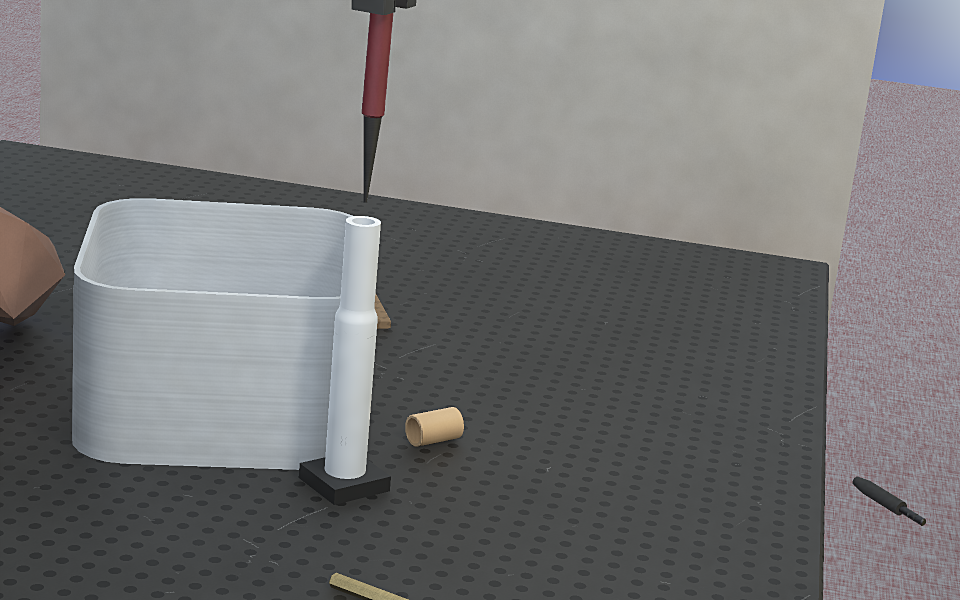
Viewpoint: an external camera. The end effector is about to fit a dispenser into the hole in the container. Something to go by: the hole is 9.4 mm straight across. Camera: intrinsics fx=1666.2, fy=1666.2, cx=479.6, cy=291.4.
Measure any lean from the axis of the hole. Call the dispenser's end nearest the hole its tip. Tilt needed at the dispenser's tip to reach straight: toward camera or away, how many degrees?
Away, 2°
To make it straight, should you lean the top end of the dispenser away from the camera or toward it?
toward
